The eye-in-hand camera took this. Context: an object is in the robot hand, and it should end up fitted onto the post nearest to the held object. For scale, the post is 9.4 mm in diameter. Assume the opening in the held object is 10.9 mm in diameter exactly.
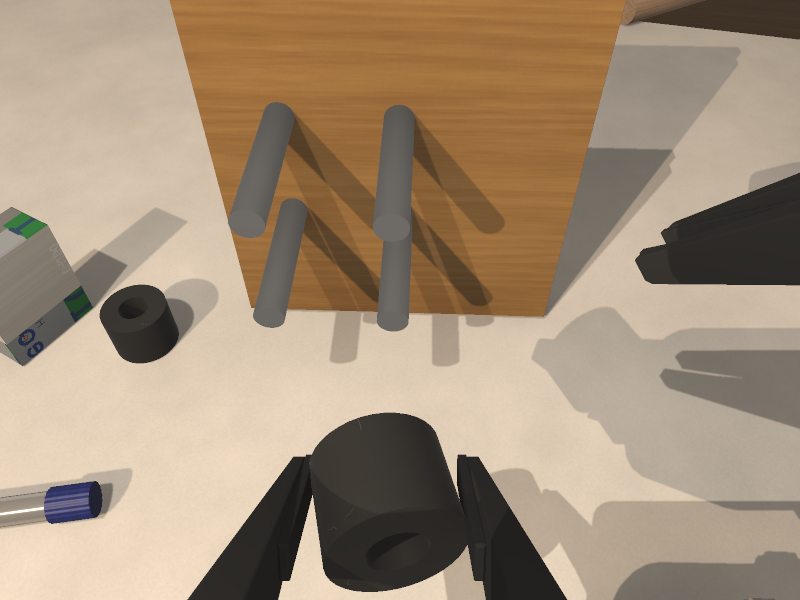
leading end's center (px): x=374, y=456
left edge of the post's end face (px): x=372, y=226
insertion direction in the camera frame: [0.04, -0.75, 0.67]
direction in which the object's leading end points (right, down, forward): [-0.22, -0.62, 0.76]
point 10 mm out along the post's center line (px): x=389, y=255
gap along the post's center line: 63.8 mm
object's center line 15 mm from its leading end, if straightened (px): x=369, y=537
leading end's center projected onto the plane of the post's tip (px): x=391, y=225

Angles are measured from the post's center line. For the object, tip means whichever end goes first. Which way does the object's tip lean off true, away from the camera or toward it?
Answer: Away

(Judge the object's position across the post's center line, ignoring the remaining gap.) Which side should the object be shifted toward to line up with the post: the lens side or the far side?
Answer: the far side

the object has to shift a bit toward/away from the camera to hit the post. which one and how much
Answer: away, 1.0 mm

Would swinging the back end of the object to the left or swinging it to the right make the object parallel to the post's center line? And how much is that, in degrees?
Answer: left, 15 deg

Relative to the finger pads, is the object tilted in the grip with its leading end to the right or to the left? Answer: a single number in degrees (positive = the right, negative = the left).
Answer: -13
